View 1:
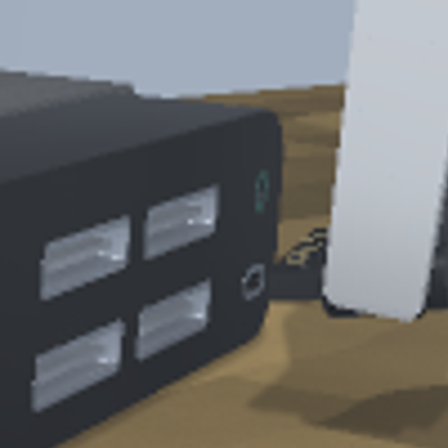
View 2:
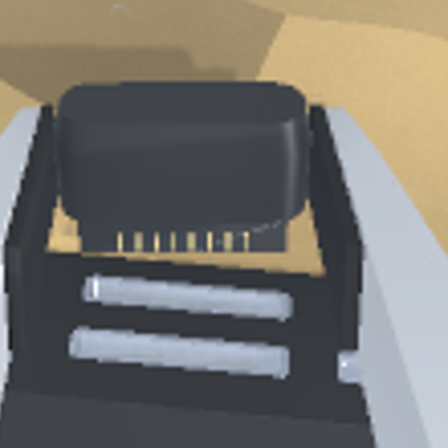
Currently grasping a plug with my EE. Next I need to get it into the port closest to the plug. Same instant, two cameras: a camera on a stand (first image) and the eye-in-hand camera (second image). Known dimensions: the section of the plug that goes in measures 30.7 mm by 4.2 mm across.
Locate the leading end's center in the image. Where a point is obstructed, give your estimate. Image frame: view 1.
(290, 265)
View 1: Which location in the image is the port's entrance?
(182, 221)
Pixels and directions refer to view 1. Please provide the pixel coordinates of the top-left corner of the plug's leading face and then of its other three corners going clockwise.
(264, 274), (312, 229), (315, 256), (267, 303)
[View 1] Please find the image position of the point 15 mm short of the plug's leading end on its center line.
(391, 259)
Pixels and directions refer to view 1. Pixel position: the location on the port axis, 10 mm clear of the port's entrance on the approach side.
(247, 228)
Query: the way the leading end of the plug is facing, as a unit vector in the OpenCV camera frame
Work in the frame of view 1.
[-0.97, 0.07, 0.23]
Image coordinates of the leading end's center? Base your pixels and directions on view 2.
(182, 243)
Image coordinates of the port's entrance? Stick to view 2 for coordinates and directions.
(179, 351)
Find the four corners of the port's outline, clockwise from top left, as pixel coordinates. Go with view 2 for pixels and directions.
(80, 332), (282, 351), (281, 371), (75, 352)
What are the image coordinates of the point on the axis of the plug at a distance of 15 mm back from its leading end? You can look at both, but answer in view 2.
(182, 165)
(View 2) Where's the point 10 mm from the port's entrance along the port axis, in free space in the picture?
(182, 298)
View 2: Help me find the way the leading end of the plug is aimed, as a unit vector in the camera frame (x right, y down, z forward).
[0.01, 0.78, 0.63]
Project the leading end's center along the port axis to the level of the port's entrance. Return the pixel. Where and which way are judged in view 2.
(177, 333)
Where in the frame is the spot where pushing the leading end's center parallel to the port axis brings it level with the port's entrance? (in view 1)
(181, 251)
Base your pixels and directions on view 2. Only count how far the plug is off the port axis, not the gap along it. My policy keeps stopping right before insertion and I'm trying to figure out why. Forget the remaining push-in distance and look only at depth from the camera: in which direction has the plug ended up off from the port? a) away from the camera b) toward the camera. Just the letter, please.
a
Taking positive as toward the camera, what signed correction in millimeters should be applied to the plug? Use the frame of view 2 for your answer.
+4.7 mm
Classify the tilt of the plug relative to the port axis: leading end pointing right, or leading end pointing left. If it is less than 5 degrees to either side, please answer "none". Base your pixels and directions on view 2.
none
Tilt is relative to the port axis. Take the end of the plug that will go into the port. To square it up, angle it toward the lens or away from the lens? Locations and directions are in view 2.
Toward the lens
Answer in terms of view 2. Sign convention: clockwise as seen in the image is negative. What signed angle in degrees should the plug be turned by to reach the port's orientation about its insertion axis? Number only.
-5
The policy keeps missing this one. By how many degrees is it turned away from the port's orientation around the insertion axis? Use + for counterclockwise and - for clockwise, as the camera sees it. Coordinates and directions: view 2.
5°
